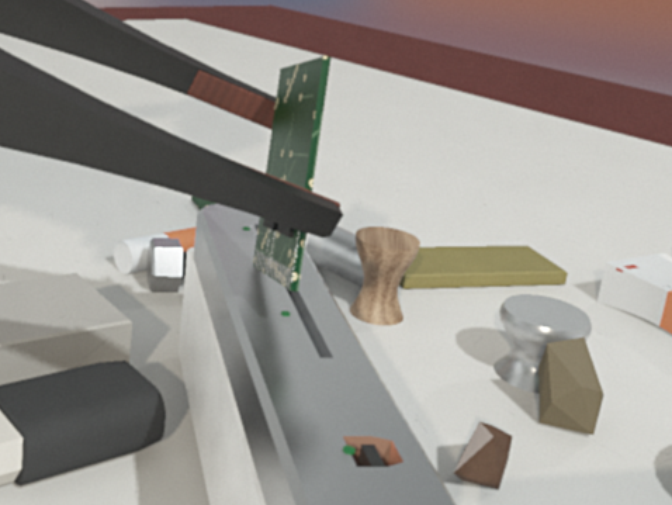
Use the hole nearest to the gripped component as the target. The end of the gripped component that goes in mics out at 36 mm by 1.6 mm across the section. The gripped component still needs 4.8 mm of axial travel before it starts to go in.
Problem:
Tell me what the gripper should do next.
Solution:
Tilt the gripped component's tail end 16 deg toward the viewer, pivoting on its lower end. Shift the gripped component 7.4 mm to the right and 5.7 mm toward the viewer. Then push it straight in.
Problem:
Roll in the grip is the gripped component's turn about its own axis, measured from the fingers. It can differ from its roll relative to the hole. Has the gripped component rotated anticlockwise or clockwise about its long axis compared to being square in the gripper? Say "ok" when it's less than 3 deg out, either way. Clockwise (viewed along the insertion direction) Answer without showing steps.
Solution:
ok
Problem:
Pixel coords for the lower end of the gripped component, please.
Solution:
x=273, y=278
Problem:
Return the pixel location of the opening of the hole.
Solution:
x=305, y=315
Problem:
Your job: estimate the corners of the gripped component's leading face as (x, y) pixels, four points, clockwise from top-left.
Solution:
x=252, y=266, x=259, y=267, x=298, y=292, x=290, y=291
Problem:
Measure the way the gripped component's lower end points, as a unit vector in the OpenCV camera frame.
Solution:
[-0.14, 0.99, 0.01]
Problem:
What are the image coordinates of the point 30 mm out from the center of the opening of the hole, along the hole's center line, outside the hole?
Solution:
x=323, y=175
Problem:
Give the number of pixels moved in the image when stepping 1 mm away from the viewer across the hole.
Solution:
2.0
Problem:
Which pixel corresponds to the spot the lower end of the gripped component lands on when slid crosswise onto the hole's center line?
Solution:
x=307, y=293
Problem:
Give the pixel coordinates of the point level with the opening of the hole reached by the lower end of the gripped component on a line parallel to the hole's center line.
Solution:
x=270, y=299
